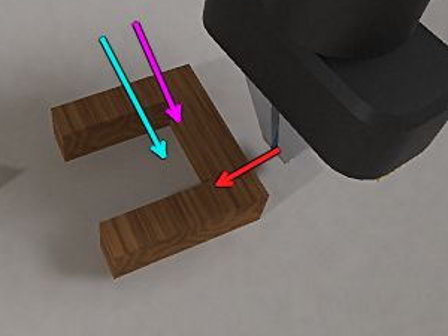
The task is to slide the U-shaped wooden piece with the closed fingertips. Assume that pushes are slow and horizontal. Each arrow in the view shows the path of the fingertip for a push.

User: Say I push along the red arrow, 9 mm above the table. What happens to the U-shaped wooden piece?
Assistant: It slides, and turns clockwise by about 10° (seen from above).
